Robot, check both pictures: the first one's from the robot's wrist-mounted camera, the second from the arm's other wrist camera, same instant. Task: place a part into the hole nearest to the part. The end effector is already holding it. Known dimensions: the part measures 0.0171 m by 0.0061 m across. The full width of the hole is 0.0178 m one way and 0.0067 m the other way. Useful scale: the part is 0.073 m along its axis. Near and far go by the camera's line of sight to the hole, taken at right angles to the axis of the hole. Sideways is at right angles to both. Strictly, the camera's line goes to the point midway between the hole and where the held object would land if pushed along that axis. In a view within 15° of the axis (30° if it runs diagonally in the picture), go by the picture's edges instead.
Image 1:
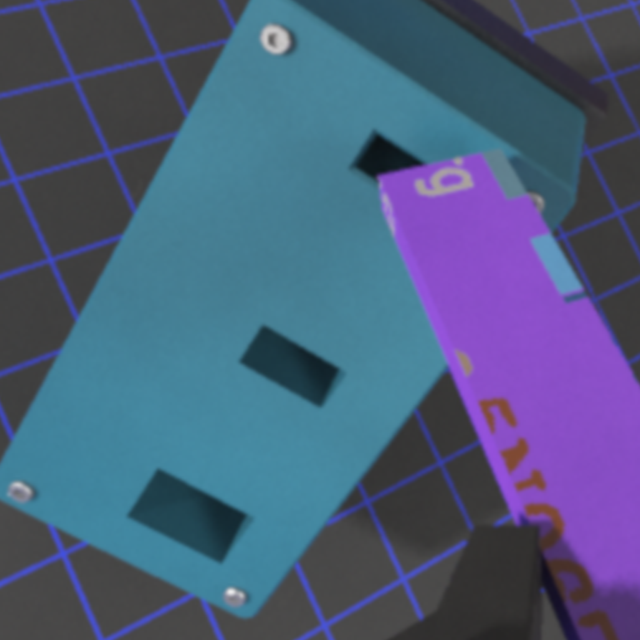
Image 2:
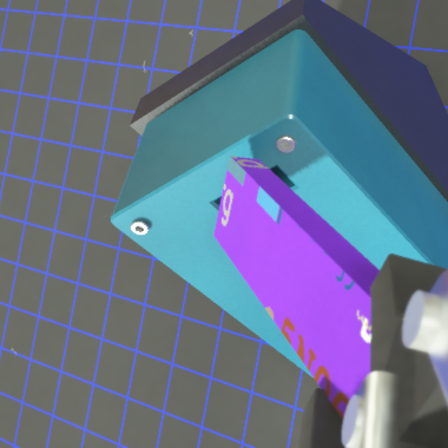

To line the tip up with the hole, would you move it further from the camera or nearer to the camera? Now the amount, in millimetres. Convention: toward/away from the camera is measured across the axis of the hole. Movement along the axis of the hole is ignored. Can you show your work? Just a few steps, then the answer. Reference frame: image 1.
Image 1: tip at (440, 176), hole at (417, 185)
Image 2: tip at (235, 196), hole at (254, 195)
Let g be the gap along the axis, d the offset away from image 1's camera, and s the offset to the right in image 1
s ≈ 2.4 mm
In image 1 it looks -2.6 mm out along the axis: 0.44 g + 0.9 d - 0.02 s = -2.6
In image 2 it looks 0.8 mm out along the axis: 0.68 g + 0.43 d - 0.59 s = 0.8
Solving: g = 7.3 mm, d = -6.4 mm
Answer: further, 6.4 mm
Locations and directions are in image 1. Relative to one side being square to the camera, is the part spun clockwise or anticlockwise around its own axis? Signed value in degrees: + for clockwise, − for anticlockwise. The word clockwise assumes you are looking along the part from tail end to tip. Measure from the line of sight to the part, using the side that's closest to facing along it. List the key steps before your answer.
Across its tip, its midline runs from (384, 189) to (494, 163)
Square to the camera, that would run from (388, 201) to (492, 151)
So it's rolled about 17° clockwise
Answer: 17
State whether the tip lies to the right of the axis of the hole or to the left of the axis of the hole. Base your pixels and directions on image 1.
right
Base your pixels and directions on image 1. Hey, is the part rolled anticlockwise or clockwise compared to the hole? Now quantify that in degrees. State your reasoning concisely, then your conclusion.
Across its tip, its midline runs from (384, 189) to (494, 163)
Matched to the hole, that would run from (391, 160) to (485, 190)
So it's rolled about 35° anticlockwise
Answer: anticlockwise, 35 degrees
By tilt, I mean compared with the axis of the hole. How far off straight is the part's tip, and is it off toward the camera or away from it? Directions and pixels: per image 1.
4°, toward the camera
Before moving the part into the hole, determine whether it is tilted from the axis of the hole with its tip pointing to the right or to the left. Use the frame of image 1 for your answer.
left
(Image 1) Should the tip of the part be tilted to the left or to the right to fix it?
The tip should be tilted to the right.
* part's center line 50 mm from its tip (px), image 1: (587, 468)
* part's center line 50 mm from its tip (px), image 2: (337, 313)
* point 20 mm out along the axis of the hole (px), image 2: (243, 263)
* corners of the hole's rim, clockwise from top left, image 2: (213, 202), (276, 167), (295, 187), (233, 220)
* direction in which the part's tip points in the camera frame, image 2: [-0.47, -0.31, 0.83]
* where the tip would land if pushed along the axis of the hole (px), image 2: (239, 173)
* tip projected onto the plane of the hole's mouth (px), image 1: (449, 157)
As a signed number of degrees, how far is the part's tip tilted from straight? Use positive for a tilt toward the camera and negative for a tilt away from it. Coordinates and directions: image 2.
-25°
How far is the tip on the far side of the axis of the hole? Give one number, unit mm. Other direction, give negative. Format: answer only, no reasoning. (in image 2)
-5.6
